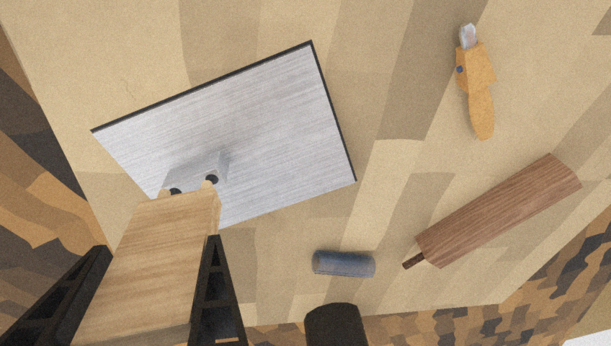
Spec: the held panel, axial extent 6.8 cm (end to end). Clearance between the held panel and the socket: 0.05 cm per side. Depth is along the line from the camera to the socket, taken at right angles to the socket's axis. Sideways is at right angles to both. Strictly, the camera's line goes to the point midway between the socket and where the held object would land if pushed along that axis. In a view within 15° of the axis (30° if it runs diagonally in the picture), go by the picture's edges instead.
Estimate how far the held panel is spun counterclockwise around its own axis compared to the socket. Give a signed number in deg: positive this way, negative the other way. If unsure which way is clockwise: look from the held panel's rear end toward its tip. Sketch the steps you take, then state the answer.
Across its tip, its midline runs from (160, 193) to (212, 182)
Matched to the socket, that would run from (162, 196) to (210, 178)
So it's rolled about 11° clockwise
Final answer: -11
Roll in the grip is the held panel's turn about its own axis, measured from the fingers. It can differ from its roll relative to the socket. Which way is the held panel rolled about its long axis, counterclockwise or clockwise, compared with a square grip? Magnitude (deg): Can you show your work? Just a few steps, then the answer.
Across its tip, its midline runs from (160, 193) to (212, 182)
Square in the fingers, that would run from (158, 190) to (213, 185)
So it's rolled about 8° counterclockwise
Final answer: counterclockwise, 8 degrees
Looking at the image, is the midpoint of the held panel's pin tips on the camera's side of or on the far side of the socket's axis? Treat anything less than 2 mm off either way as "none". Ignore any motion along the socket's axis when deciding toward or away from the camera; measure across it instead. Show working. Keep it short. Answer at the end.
Tip at (186, 187), socket at (193, 186)
Gap along the axis ≈ 4.1 mm
Pushed straight in, it lands at (188, 182)
Its miss has a component of 2.2 px towards the camera
Scale that way ≈ 1.68 px/mm
Offset = 2.2 / 1.68 = 1.3 mm
Final answer: none
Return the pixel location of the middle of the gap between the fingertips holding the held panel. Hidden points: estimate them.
(164, 253)
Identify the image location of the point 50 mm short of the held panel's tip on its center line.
(156, 283)
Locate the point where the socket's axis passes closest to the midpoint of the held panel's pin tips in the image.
(191, 191)
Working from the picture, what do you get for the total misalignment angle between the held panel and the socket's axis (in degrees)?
1 degree
